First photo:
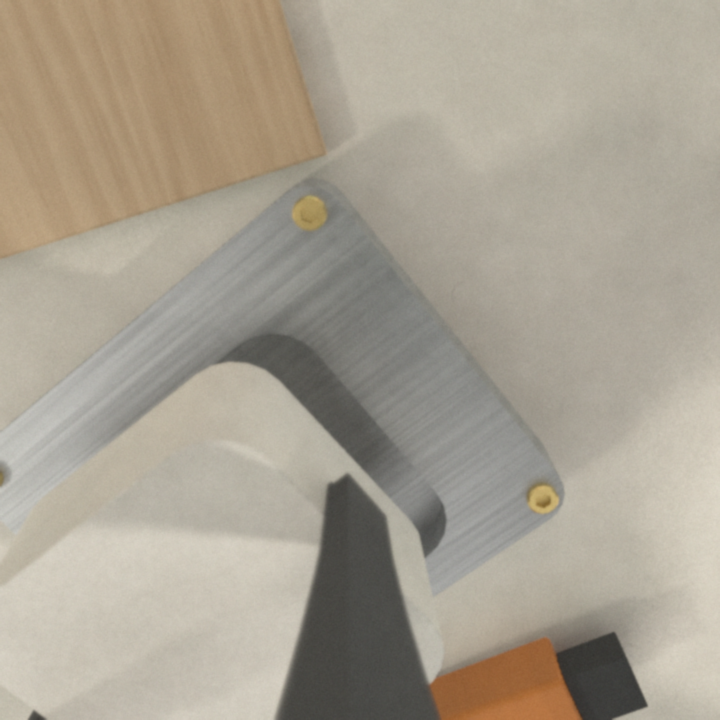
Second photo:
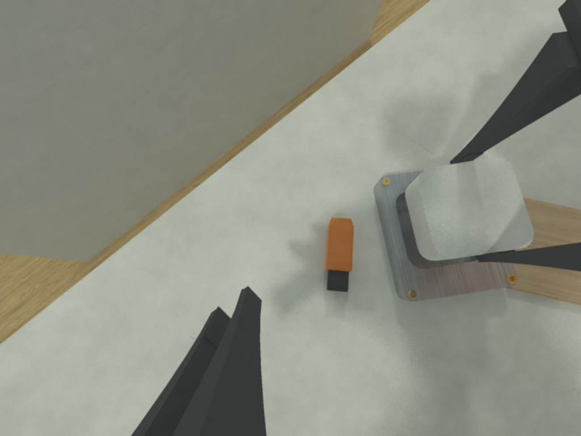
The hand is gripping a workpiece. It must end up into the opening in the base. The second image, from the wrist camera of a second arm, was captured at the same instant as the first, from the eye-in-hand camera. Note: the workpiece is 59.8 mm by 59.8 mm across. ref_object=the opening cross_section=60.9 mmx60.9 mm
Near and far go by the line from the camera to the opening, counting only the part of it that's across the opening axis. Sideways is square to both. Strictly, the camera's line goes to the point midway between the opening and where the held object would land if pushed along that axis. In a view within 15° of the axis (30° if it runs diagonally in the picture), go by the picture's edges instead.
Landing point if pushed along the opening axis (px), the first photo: (239,506)
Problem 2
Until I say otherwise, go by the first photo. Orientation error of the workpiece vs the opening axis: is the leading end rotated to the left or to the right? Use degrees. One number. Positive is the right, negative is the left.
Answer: -6
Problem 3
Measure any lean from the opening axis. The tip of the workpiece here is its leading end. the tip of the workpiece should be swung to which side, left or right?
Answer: right
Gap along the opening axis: 14.0 mm
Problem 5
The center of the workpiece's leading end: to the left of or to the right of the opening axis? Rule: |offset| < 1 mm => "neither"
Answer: Left
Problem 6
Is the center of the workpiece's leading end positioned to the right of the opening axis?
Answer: No
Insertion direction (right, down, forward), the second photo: [0.00, 0.22, 0.98]
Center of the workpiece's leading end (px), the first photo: (228,541)
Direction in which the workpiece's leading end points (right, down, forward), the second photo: [0.11, 0.19, 0.98]
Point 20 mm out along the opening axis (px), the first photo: (251,559)
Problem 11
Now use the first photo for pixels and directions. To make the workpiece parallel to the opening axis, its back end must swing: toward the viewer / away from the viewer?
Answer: Toward
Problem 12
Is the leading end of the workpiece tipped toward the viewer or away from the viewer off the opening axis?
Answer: Toward
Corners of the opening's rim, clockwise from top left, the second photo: (392,193), (466,183), (489,258), (410,270)
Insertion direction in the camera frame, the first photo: [0.02, -0.31, 0.95]
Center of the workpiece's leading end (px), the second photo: (452,215)
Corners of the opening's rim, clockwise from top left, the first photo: (61,486), (280,311), (467,529), (251,676)
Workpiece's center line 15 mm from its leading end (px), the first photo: (220,591)
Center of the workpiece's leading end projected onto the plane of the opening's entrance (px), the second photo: (442,219)
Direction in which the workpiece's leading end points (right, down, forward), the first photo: [-0.06, -0.38, 0.92]
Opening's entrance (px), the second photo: (439,225)
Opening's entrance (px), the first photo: (265,508)
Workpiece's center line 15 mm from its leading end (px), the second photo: (462,211)
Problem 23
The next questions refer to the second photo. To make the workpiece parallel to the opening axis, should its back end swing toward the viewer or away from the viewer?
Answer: Away
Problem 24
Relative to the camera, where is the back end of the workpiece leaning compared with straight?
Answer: Toward the camera
